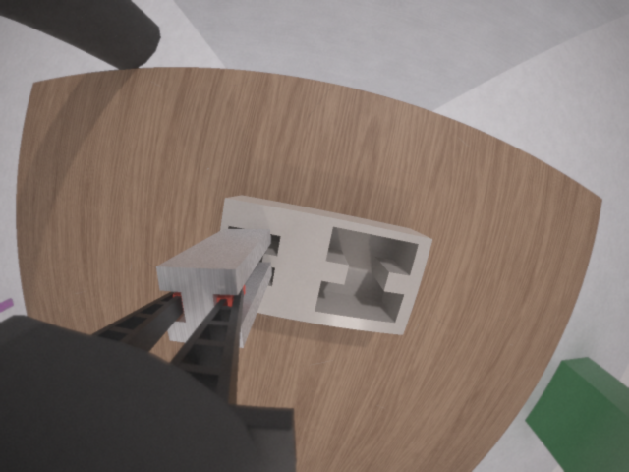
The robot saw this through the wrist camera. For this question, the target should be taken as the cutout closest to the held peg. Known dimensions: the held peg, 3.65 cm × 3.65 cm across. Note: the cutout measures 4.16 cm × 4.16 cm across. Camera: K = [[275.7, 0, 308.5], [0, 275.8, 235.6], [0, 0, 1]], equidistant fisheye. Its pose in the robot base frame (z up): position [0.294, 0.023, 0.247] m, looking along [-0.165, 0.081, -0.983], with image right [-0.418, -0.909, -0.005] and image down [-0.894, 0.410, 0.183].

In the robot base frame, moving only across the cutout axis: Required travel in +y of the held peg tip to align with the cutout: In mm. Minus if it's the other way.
0.3
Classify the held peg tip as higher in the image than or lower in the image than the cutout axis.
higher
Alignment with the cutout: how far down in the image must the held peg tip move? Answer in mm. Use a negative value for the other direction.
3.8
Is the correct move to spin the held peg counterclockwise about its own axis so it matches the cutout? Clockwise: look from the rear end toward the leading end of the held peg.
no
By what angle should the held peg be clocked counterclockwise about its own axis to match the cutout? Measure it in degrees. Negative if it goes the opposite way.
-11
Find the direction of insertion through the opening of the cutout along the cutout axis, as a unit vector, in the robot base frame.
[0.00, 0.00, -1.00]
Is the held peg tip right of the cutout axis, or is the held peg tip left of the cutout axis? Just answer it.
left
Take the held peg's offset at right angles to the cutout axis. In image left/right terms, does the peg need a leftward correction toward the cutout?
No
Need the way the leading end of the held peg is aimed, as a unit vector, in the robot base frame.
[0.00, 0.01, -1.00]
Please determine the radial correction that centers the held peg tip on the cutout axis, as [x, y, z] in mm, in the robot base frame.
[-4.1, 0.3, 0.0]
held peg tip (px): x=247, y=252
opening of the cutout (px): x=250, y=256
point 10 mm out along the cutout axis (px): x=247, y=260
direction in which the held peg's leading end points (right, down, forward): [0.00, -0.18, 0.98]
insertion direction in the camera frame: [0.01, -0.18, 0.98]
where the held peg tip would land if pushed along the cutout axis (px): x=248, y=251
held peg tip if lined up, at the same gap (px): x=249, y=257
